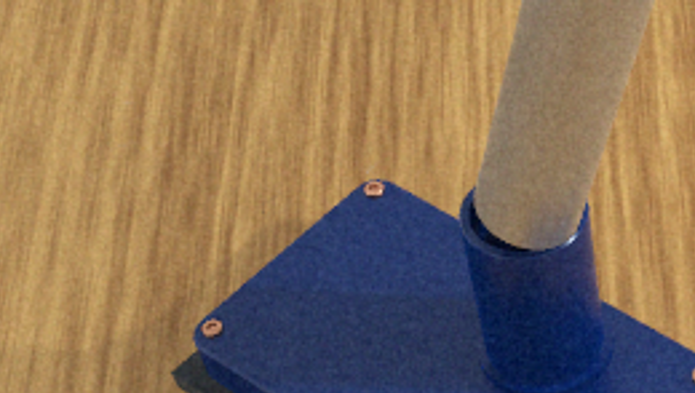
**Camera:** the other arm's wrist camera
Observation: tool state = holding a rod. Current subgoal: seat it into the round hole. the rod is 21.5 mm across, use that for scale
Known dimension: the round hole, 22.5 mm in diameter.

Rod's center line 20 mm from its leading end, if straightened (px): (514, 126)
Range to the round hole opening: 33.2 cm
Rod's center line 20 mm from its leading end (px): (548, 134)
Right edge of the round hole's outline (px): (578, 202)
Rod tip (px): (527, 206)
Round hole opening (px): (523, 210)
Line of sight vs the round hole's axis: 47°
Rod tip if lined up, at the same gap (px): (519, 188)
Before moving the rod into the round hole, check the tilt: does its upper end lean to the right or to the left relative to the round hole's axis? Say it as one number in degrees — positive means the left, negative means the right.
-18
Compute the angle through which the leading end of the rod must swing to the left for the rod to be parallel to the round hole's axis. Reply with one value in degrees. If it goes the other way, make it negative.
-18
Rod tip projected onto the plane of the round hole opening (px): (530, 228)
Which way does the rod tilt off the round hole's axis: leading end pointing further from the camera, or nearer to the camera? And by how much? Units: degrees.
7° further
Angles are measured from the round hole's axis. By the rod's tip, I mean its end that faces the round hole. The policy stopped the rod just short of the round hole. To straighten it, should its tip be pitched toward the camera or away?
Its tip should be pitched toward the camera.
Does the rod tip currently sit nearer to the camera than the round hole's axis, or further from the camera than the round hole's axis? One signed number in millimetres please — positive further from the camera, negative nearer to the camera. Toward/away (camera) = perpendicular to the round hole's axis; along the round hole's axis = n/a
-5
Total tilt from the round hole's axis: 19°
